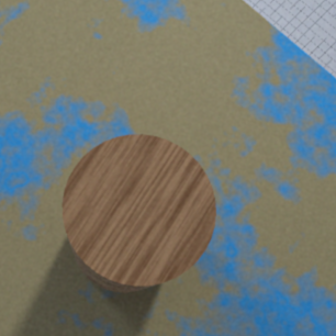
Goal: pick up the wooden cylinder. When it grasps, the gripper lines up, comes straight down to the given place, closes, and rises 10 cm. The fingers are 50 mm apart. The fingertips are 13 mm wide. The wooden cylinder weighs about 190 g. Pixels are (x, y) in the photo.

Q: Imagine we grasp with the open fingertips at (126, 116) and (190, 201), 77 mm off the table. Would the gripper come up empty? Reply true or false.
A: true
